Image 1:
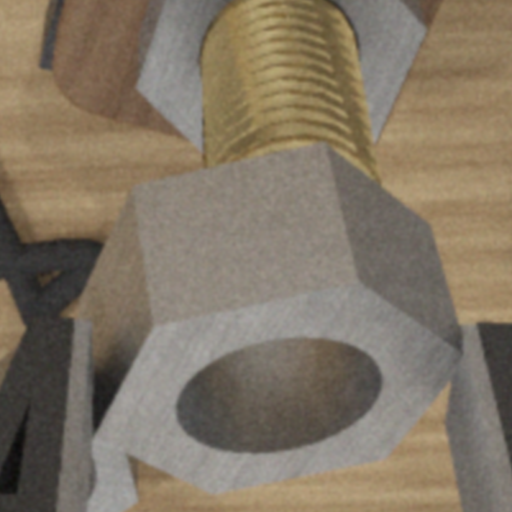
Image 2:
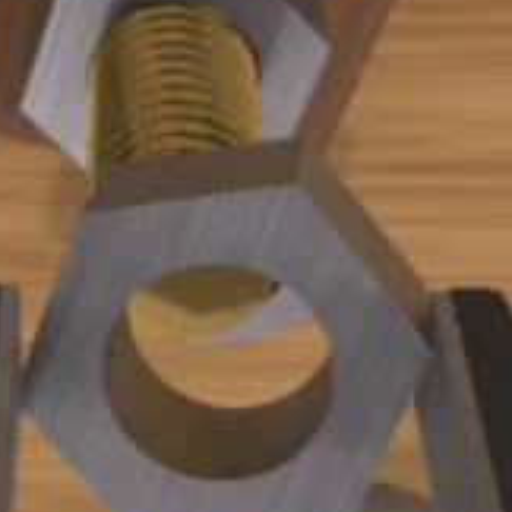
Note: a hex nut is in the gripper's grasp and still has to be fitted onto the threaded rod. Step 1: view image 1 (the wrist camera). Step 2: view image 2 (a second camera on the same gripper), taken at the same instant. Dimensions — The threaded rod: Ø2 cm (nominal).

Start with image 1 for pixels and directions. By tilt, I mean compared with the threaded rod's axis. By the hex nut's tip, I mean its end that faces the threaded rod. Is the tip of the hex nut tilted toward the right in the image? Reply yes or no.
no
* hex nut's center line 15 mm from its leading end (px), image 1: (275, 381)
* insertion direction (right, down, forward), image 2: [0.03, -0.62, 0.78]
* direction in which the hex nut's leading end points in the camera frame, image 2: [0.17, -0.36, 0.92]
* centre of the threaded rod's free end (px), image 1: (294, 222)
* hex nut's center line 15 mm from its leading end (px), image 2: (218, 367)
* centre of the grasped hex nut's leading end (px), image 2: (232, 310)
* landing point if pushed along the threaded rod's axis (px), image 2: (228, 266)
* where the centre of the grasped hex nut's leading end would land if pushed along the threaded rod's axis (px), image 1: (249, 223)
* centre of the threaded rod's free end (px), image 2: (180, 266)
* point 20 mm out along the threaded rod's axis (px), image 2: (185, 395)

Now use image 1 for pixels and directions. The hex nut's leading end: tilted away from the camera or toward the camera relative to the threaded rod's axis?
toward
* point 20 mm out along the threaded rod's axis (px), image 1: (305, 335)
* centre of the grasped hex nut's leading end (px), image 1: (251, 261)

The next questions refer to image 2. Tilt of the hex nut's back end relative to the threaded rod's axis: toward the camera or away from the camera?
toward

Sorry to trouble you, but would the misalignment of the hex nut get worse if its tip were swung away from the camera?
Yes
